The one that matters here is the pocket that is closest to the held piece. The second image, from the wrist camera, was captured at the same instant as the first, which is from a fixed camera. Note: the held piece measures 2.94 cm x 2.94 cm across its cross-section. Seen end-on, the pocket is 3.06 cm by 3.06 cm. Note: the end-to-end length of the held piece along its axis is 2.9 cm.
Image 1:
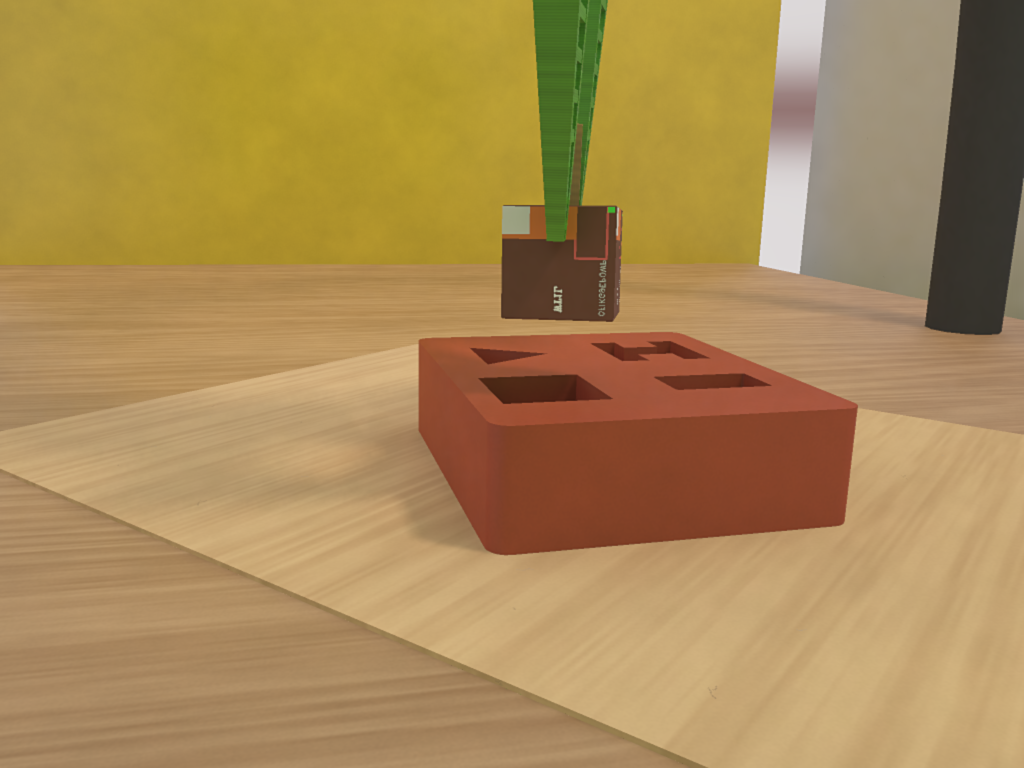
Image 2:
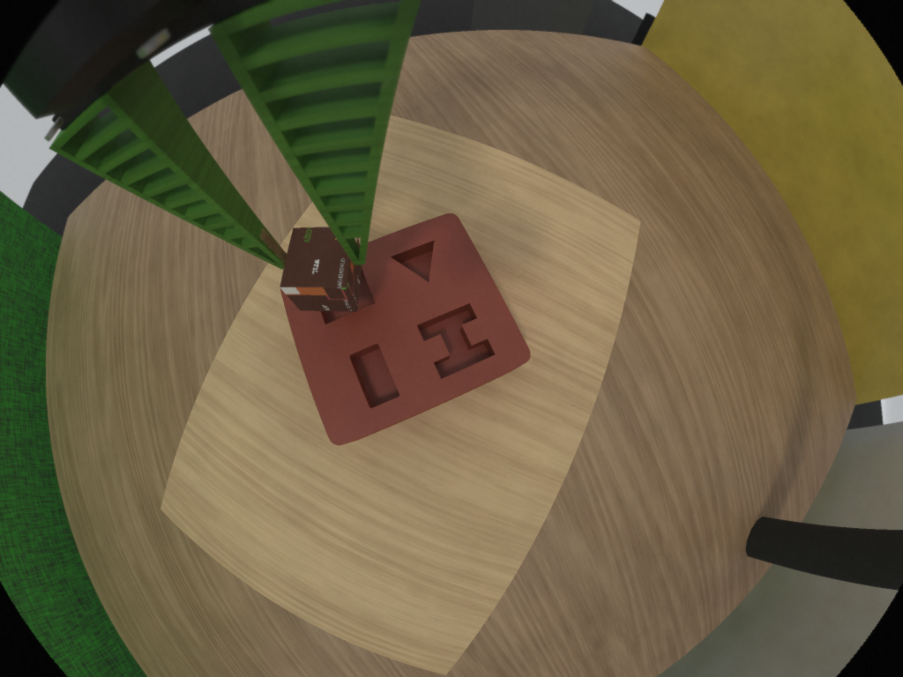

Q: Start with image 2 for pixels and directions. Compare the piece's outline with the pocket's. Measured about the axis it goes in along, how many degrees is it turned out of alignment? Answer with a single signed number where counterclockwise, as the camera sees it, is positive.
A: -24.5 degrees
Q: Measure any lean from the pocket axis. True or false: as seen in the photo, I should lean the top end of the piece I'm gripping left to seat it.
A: True
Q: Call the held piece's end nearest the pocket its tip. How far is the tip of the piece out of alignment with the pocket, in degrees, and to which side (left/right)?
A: 4.0 degrees, left
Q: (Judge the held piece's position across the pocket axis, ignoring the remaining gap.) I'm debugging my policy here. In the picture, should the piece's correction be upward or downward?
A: Upward
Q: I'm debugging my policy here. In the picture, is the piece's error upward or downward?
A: Downward
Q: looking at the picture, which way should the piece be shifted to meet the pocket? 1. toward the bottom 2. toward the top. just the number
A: 2
